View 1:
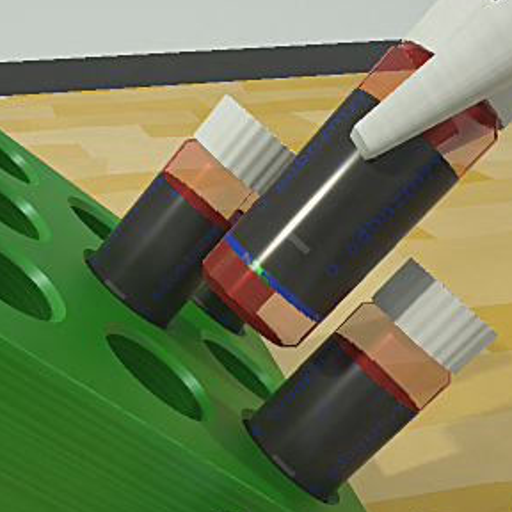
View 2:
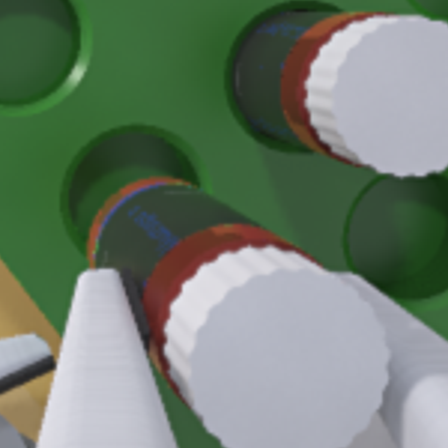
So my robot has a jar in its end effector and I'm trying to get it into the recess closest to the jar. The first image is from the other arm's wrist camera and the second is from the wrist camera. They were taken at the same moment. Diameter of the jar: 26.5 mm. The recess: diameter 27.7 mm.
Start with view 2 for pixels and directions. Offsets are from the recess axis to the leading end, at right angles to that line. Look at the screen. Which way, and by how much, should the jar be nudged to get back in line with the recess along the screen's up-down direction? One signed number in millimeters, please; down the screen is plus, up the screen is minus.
-5 mm
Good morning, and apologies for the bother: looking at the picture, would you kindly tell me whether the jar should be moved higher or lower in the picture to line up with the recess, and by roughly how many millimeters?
Higher, by 5 mm
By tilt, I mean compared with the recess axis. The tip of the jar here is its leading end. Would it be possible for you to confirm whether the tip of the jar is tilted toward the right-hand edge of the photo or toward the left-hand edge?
It is tilted toward the left-hand edge.
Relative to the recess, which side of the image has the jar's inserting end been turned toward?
Left
